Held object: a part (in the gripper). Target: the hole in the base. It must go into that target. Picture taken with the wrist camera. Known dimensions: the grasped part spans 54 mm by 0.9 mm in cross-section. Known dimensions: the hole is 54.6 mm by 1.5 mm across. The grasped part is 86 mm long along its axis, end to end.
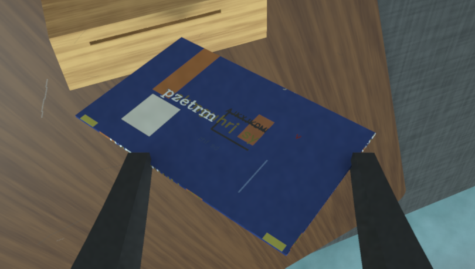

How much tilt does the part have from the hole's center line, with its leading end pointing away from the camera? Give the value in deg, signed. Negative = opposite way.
-8
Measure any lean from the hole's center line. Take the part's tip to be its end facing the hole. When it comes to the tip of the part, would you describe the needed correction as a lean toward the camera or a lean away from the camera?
Away
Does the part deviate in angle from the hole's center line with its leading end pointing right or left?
left
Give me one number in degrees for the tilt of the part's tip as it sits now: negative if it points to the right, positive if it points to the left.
+30°
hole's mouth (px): (158, 26)
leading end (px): (132, 73)
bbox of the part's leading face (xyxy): [77, 38, 179, 114]
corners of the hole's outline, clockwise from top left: (91, 41), (219, 10), (219, 13), (92, 44)
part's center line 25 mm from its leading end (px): (183, 101)
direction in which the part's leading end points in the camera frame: [-0.81, -0.45, 0.39]
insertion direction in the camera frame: [-0.39, -0.66, 0.64]
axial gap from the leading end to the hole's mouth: 20.8 mm
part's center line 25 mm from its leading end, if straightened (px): (149, 117)
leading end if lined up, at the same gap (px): (172, 56)
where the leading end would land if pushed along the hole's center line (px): (120, 42)
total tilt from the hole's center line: 31°
